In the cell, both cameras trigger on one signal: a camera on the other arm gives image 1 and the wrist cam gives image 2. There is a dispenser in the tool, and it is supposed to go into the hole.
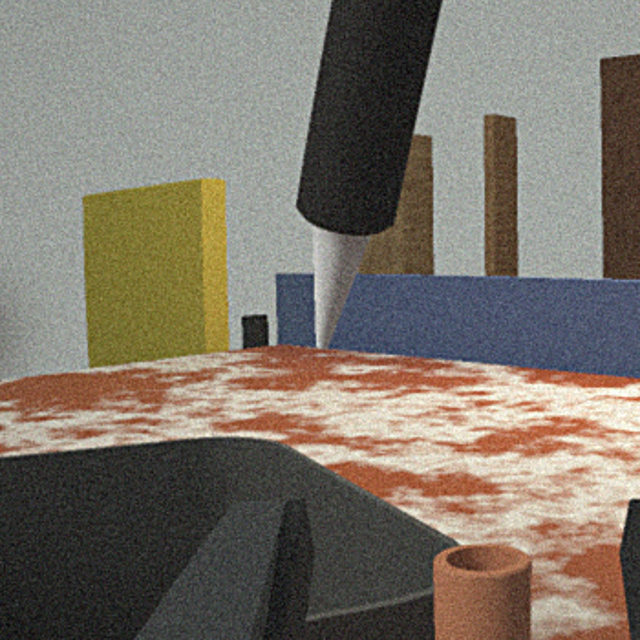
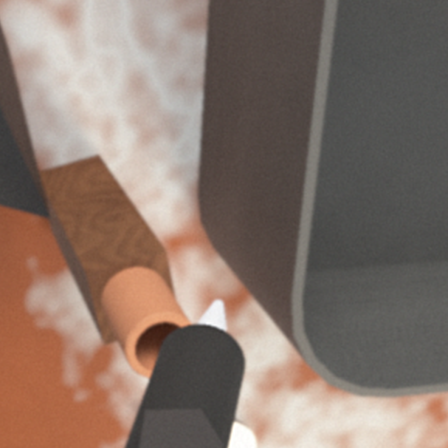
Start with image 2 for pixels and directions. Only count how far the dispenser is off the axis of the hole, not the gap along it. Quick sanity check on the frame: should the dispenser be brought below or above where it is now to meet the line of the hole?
Below
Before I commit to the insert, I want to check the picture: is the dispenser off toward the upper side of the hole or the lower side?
It's off toward the upper side in the picture.
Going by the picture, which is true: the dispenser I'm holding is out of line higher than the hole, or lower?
higher
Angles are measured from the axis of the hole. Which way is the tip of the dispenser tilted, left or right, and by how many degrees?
Right, 24 degrees
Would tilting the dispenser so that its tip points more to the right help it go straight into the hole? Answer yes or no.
no
